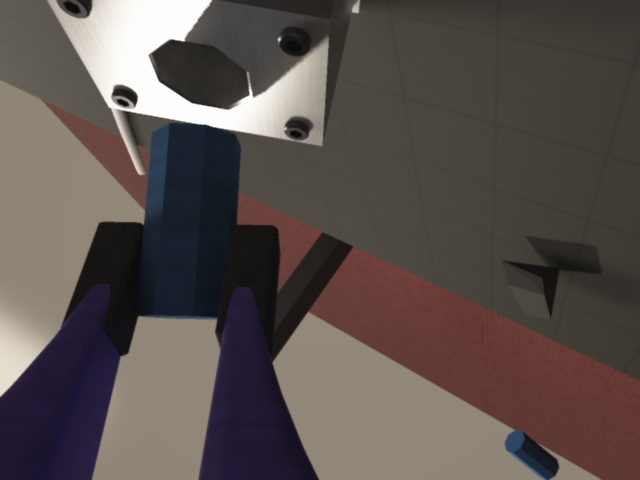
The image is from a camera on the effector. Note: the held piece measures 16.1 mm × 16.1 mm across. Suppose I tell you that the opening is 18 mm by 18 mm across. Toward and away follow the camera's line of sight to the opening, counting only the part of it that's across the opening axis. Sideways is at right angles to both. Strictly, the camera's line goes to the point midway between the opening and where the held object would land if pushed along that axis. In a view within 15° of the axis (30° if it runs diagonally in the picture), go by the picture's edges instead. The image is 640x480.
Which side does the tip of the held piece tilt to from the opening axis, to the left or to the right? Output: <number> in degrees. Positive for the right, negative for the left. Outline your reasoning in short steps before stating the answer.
Tip at (197, 139)
30 mm back along its center line: (187, 291)
If it were straight, that would be at (151, 282)
The difference has a component of 37.4 px to the right
At about 5.66 px/mm, that's 37.4 / 5.66 = 6.6 mm
Its back end leans asin(6.6 / 30) = 13° that way, so its tip points to the left
=> -13
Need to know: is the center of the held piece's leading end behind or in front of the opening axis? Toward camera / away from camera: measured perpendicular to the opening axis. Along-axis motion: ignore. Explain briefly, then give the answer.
Tip at (197, 139), opening at (201, 77)
Gap along the axis ≈ 9.3 mm
Pushed straight in, it lands at (210, 101)
Its miss has a component of 18.8 px away from the viewer
Scale that way ≈ 2.79 px/mm
Offset = 18.8 / 2.79 = 6.7 mm
=> behind
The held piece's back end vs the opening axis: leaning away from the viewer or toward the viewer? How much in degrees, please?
away, 7°
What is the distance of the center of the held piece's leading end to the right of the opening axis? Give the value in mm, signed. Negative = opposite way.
+2.9
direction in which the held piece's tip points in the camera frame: [0.02, -0.98, 0.19]
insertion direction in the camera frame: [0.18, -0.91, 0.36]
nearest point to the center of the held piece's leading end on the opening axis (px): (188, 118)
